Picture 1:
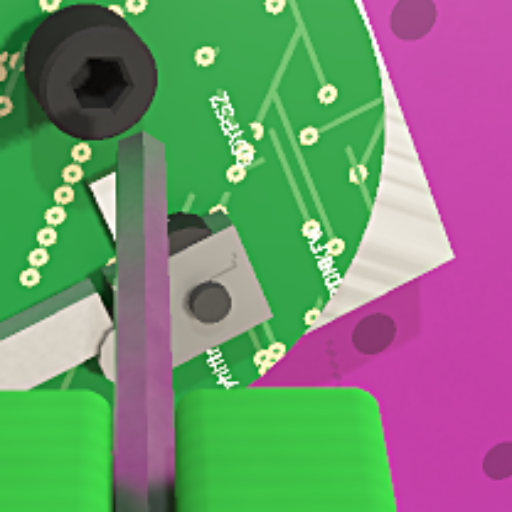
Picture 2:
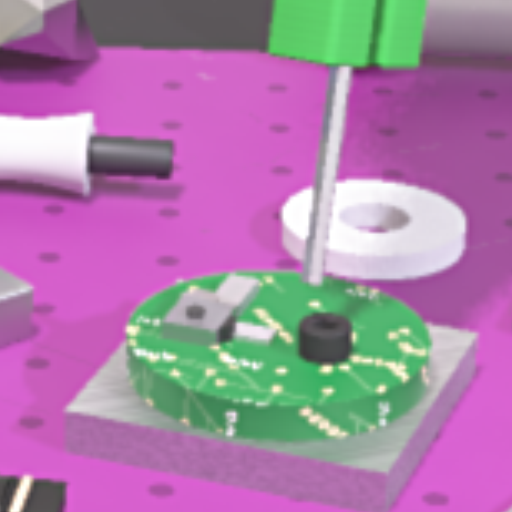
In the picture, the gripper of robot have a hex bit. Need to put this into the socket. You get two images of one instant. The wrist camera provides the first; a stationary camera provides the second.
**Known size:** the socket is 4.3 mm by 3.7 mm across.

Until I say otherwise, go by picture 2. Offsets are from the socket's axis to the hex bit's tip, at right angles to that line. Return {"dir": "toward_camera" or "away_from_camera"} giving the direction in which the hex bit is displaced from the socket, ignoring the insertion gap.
{"dir": "away_from_camera"}
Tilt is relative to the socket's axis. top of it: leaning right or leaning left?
right
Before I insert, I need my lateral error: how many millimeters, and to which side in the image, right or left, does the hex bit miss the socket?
2.7 mm, left
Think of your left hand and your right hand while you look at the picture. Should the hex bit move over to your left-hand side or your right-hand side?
It should move over to the right-hand side.
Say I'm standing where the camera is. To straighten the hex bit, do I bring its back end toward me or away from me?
Toward
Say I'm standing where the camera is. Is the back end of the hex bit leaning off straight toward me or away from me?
Away
